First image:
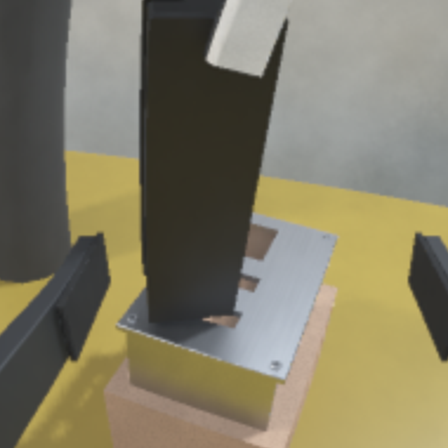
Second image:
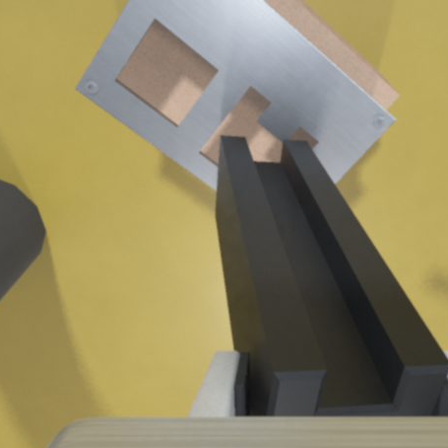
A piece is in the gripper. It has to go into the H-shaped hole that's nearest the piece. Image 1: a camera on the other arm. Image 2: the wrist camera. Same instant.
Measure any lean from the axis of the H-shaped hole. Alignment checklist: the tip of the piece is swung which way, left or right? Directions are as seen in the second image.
left
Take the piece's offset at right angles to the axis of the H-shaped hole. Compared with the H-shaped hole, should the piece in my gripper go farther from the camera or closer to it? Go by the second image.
It should go closer to the camera.
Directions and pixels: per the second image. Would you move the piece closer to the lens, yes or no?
Yes
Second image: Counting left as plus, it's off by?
-2.4 mm
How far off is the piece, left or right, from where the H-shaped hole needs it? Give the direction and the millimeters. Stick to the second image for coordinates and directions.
2.4 mm right
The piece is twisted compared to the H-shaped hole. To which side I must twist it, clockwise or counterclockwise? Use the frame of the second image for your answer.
Clockwise
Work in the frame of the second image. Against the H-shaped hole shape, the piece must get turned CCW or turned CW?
CW
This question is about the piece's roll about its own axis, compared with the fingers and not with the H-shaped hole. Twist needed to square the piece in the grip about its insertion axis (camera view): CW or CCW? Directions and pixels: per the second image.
CCW
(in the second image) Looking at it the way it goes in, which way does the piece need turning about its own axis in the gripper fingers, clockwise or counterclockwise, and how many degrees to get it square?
8° counterclockwise
